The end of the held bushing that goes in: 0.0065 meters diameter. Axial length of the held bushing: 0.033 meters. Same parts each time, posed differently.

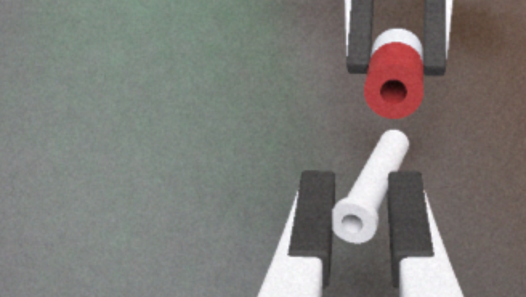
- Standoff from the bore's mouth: 28 mm

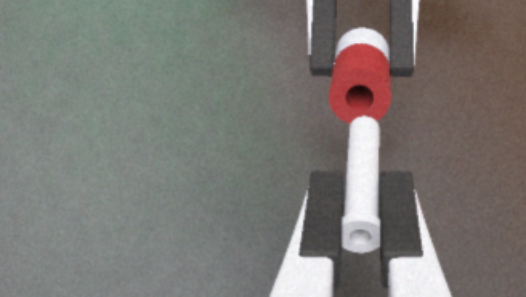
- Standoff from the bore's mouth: 20 mm

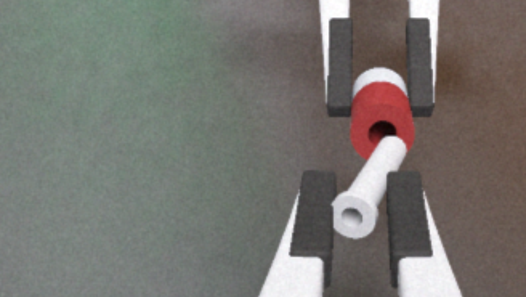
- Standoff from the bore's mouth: 12 mm

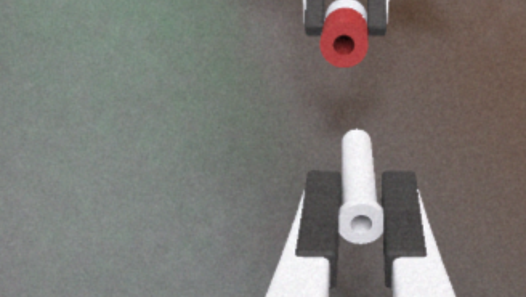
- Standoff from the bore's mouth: 70 mm

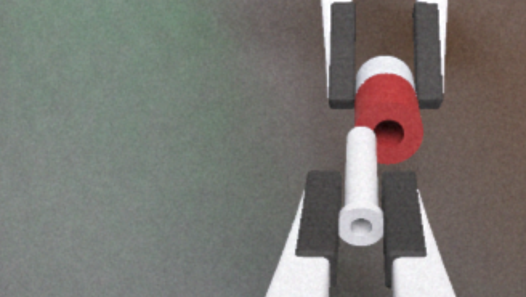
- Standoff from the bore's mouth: 1 mm

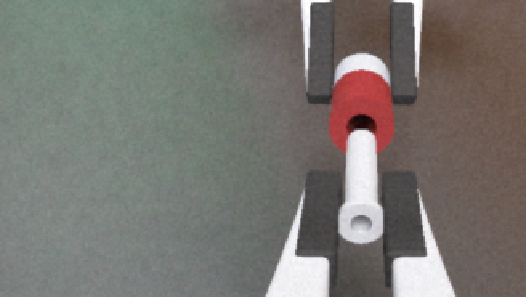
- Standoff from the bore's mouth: 8 mm
